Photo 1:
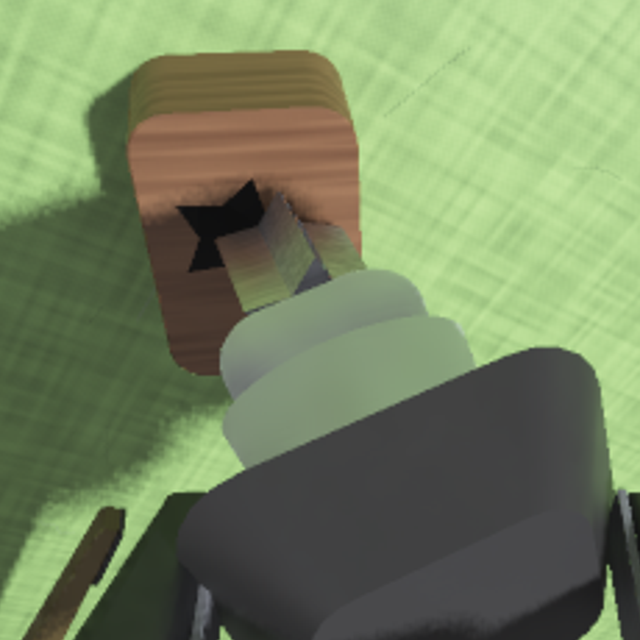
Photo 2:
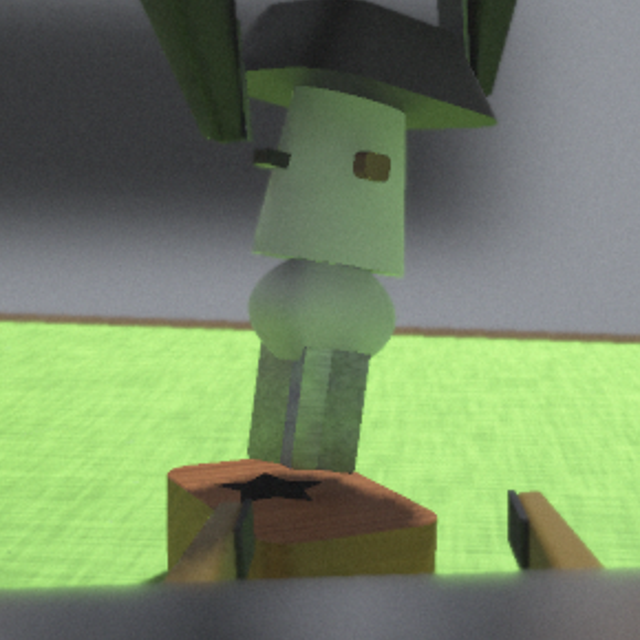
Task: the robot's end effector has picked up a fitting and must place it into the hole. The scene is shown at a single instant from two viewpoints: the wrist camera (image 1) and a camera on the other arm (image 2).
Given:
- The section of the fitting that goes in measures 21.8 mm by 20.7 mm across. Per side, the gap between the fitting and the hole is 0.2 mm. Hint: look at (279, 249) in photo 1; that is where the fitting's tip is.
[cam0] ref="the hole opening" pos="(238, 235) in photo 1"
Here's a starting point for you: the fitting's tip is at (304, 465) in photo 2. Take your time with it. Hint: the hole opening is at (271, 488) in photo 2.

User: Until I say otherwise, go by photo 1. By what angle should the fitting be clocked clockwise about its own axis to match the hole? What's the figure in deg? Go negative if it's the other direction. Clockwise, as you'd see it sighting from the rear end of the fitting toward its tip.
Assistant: 14

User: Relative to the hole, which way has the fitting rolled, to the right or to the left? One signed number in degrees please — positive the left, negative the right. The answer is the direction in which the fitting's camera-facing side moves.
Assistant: 14

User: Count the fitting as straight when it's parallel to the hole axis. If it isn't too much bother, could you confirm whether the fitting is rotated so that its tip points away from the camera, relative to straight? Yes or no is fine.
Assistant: Yes

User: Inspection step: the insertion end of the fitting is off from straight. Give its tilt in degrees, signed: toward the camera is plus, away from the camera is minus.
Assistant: -5°

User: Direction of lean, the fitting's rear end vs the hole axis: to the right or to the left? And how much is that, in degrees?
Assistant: 10° right

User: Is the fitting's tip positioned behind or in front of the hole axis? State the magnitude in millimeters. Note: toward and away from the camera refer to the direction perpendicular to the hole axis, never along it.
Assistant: 0.5 mm behind

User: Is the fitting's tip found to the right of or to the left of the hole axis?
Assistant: right

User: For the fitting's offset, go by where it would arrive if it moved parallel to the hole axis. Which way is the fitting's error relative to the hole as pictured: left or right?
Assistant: Right
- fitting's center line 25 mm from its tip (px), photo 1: (318, 327)
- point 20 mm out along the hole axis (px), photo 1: (244, 307)
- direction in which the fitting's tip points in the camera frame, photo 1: [-0.39, -0.61, 0.69]
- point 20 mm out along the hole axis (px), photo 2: (272, 388)
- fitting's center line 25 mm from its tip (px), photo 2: (320, 338)
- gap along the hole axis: 4.1 mm
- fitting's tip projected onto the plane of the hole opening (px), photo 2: (303, 485)
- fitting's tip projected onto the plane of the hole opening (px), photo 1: (277, 235)
